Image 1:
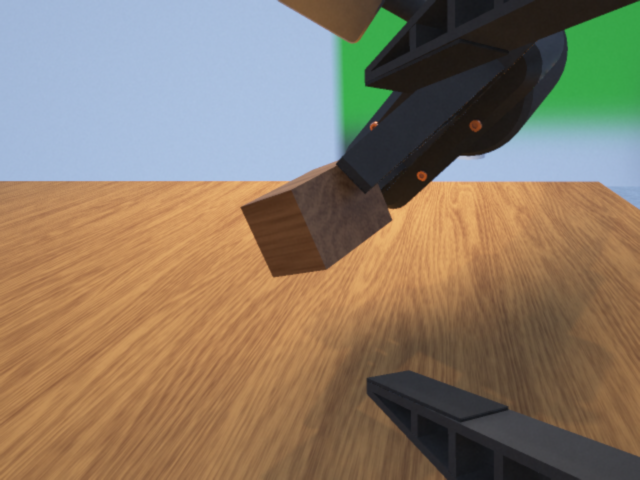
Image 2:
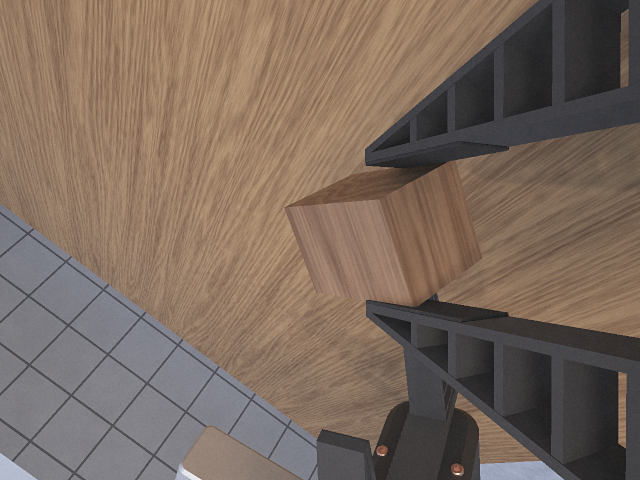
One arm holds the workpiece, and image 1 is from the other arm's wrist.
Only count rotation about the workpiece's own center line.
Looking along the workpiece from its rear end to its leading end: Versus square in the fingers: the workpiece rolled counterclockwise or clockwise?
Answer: Counterclockwise

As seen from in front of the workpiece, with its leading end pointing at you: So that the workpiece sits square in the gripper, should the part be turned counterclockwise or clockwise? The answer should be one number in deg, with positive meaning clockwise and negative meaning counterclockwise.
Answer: -24

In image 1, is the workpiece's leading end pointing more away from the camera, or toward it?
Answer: Toward

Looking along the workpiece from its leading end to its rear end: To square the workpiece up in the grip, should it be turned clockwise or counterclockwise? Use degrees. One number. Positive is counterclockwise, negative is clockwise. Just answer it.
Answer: 24
